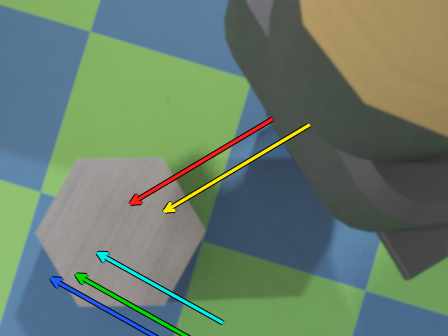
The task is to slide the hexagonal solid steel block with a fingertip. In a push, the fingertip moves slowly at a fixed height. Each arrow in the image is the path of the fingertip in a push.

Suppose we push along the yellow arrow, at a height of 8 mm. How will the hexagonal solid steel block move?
It slides along with almost no turn.
